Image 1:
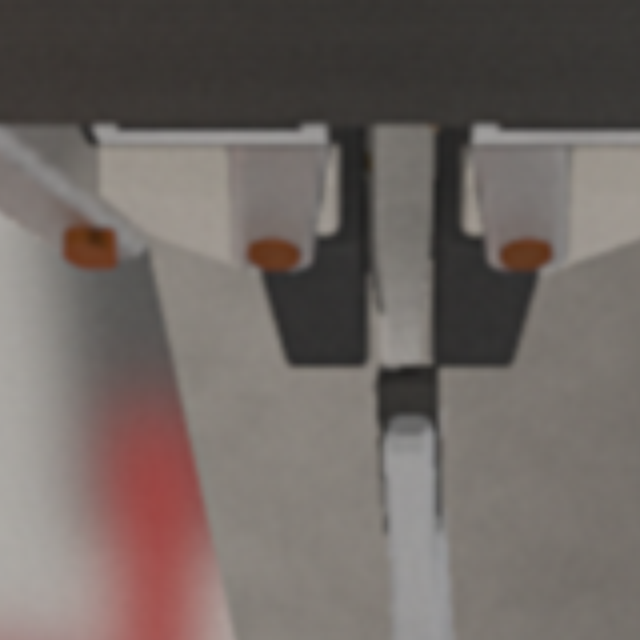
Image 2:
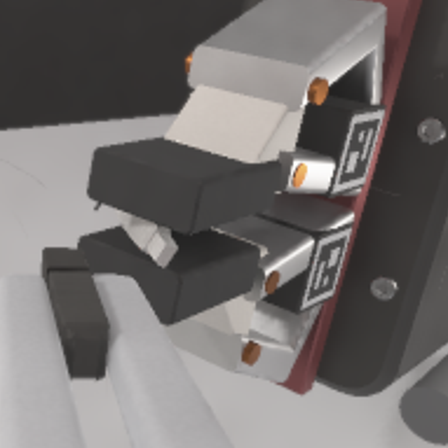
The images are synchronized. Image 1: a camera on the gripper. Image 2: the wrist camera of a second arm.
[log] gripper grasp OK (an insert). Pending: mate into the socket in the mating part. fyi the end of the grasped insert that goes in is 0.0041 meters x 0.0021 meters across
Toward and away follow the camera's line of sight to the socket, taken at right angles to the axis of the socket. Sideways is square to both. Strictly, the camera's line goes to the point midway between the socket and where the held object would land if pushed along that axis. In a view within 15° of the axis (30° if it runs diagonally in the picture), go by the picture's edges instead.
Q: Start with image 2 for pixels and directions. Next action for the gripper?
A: Tilt the insert's tail end 3° toward the camera, pivoting on its tip. Roll it 28° clockwise, as seen from its tail end. Move the insert 15.4 mm left and 8.7 mm toward the camera. Then slide it straight in.
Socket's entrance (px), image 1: [406, 371]
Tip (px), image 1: [399, 361]
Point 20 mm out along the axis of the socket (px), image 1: [398, 204]
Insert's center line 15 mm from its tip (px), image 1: [399, 217]
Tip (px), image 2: [165, 255]
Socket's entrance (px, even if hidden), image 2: [60, 271]
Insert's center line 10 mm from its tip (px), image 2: [151, 233]
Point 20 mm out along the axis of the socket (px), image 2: [45, 219]
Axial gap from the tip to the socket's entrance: 8.5 mm
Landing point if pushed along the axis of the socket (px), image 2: [179, 279]
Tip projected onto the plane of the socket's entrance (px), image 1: [403, 432]
